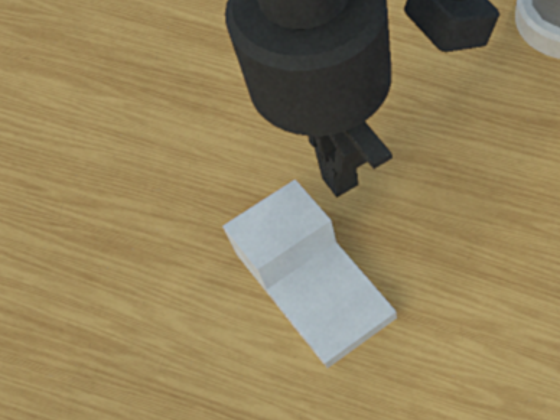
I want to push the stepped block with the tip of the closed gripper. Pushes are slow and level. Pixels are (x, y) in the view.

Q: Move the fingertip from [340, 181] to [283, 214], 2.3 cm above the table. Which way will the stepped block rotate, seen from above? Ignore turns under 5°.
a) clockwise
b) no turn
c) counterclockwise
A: c
